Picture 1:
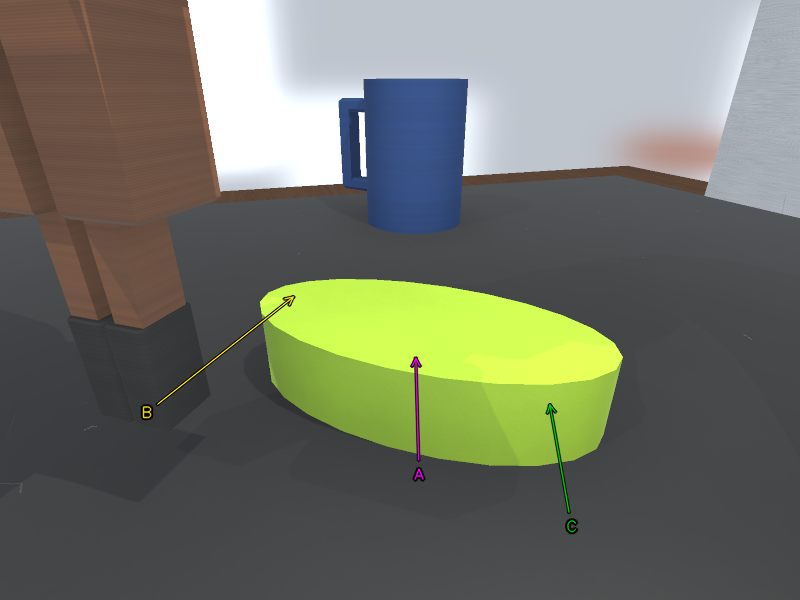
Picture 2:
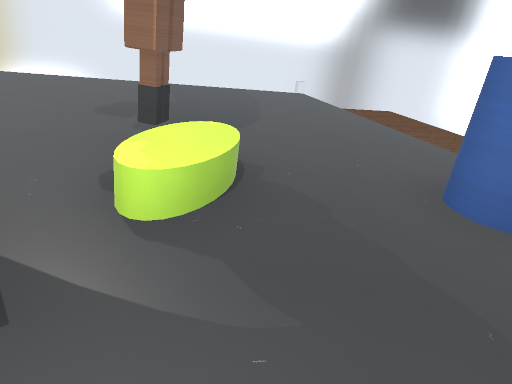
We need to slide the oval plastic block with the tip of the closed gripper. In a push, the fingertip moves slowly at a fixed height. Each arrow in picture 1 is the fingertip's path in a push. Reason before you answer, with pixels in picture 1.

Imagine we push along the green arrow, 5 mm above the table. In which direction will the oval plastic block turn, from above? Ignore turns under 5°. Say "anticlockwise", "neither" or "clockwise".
Center of mass: [420, 356]
Path: [569, 512] to [549, 404]
Looking along the push, its line passes 40 mm right of the center of mass.
Pushing on the right turns it counterclockwise.
Answer: anticlockwise
